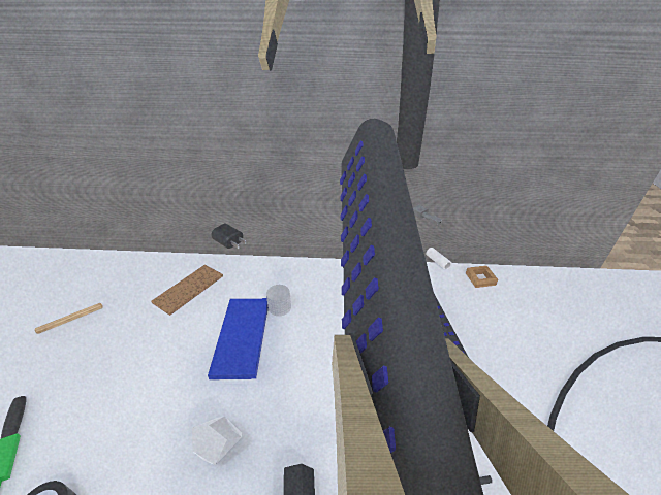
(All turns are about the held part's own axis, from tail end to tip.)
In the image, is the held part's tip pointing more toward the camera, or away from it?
Away
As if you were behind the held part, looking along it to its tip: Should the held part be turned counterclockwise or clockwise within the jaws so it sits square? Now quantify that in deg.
17 degrees counterclockwise
